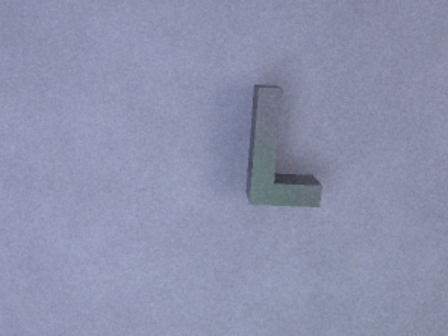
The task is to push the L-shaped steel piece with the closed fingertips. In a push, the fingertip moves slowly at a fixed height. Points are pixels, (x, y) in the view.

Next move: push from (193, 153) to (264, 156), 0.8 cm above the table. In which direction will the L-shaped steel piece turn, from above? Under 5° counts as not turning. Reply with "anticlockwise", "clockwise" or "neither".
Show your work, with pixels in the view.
In the view, it goes mostly right.
The center of mass is at (272, 158).
The push's line passes through the center of mass.
Pushing right, through the center of mass, slides it with almost no turn.
Answer: neither
